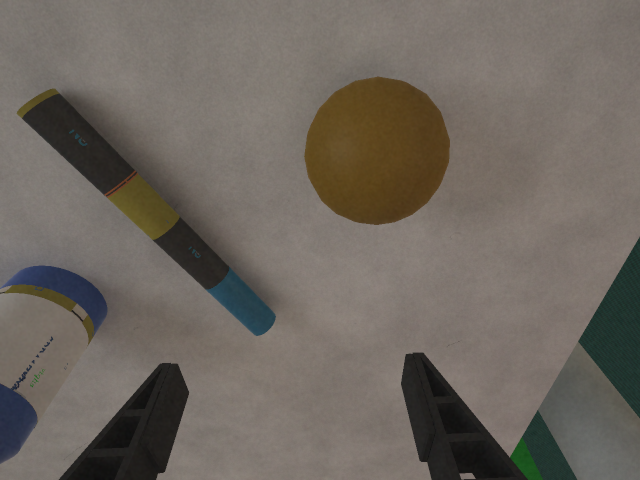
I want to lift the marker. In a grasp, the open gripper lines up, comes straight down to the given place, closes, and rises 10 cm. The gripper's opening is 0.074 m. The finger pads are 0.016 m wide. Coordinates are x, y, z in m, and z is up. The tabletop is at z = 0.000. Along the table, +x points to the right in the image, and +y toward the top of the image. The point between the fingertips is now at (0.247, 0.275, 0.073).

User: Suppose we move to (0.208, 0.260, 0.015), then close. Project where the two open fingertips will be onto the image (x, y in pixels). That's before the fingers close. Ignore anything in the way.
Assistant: (146, 296) and (295, 290)

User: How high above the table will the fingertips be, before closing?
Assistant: 0.015 m

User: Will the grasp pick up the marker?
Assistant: No.

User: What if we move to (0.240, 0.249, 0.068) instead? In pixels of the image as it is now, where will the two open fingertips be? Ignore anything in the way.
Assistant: (185, 407) and (373, 399)
